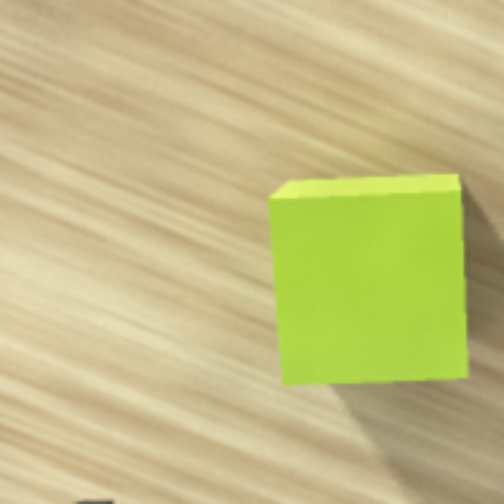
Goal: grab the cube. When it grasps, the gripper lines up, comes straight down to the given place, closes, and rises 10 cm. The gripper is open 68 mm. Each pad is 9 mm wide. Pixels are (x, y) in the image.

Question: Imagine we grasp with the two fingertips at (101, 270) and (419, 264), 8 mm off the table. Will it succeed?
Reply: No.
